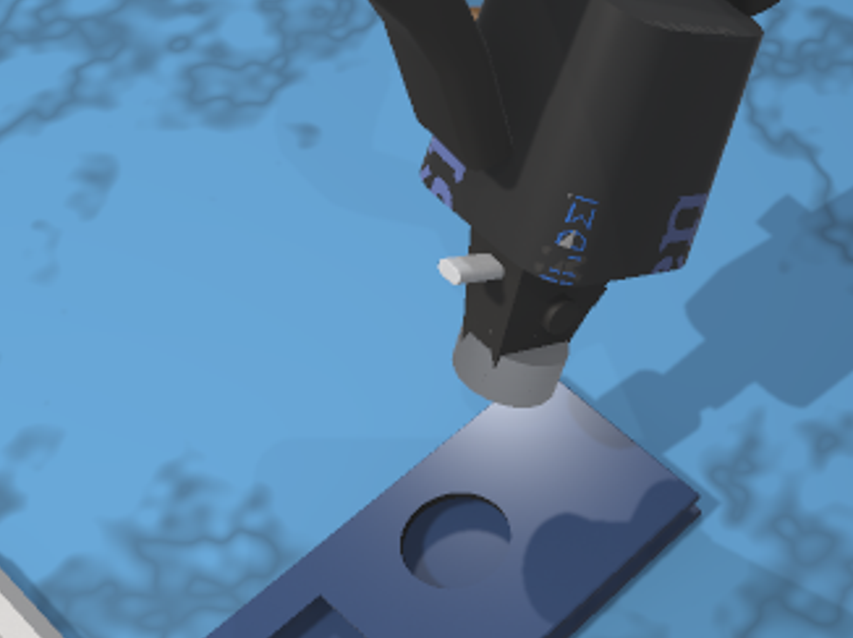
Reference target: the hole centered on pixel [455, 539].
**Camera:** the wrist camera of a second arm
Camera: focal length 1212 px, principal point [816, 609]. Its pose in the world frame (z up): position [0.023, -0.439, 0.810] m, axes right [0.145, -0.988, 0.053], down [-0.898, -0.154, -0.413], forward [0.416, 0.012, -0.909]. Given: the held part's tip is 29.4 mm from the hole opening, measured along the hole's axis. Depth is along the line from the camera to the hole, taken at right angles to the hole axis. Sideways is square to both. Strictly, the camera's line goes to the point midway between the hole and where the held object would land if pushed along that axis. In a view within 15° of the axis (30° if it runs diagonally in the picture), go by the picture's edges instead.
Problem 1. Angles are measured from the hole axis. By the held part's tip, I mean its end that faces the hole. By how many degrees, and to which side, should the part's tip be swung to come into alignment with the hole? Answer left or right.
31.1 degrees, right
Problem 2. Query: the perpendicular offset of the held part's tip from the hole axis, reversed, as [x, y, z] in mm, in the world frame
[-20.1, 9.7, 0.0]
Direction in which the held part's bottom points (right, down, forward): [-0.43, 0.69, 0.58]
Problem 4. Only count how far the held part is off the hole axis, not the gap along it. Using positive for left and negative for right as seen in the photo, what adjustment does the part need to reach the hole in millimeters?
+19.0 mm
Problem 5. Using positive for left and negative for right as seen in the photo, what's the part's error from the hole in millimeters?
-19.0 mm
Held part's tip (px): [502, 376]
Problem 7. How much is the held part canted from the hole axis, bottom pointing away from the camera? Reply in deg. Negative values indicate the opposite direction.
-13.3
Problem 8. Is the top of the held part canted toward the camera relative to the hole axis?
No
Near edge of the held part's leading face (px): [521, 408]
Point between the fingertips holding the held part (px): [606, 64]
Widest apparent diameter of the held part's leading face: 103 px
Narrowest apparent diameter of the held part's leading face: 52 px
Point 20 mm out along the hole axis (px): [431, 488]
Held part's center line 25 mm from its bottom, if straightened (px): [474, 286]
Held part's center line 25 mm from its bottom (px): [544, 258]
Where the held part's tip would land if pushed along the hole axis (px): [529, 461]
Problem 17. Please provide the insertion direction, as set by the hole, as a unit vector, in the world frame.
[0.00, 0.00, -1.00]
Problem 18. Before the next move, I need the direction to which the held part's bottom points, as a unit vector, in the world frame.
[-0.44, 0.33, -0.83]
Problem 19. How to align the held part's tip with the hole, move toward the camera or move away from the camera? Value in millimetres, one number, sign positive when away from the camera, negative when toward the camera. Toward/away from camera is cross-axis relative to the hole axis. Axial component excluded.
-11.8
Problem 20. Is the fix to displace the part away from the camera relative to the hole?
No
